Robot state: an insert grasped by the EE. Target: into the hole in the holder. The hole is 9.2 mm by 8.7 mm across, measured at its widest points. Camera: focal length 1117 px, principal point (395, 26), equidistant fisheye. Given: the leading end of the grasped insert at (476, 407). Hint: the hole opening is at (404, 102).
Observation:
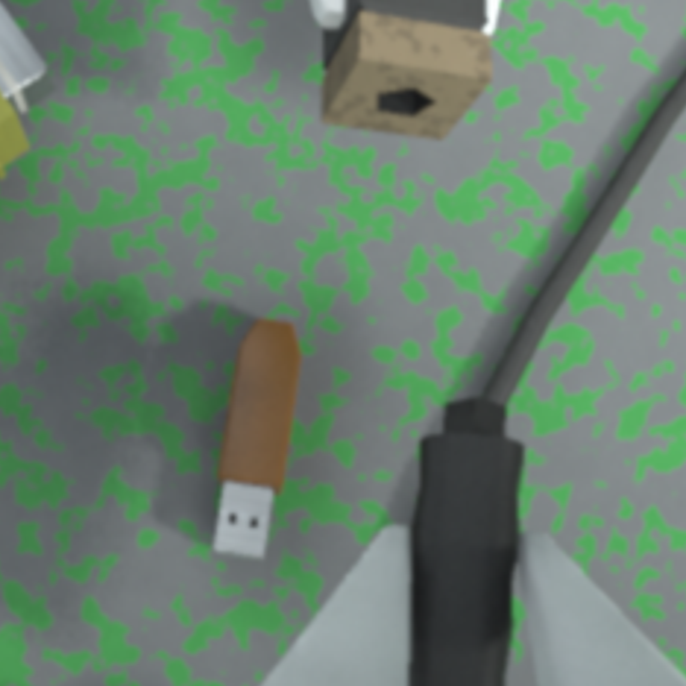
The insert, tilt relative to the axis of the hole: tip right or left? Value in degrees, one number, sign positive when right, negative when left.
6
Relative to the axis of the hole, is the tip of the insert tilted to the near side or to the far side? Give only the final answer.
far side
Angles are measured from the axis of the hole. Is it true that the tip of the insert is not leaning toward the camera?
Yes
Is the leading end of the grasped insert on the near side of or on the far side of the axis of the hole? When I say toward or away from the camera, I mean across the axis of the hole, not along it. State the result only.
far side
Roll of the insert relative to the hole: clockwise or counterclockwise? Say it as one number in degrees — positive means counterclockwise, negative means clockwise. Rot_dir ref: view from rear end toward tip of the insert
24
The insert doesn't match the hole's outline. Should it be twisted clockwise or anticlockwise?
clockwise
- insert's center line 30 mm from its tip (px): (458, 620)
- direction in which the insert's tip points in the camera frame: [0.10, -0.77, 0.64]
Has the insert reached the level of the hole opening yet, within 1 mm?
no
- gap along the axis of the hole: 43.0 mm
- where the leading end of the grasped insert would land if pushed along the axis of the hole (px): (464, 129)
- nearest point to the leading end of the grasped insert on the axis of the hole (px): (409, 393)
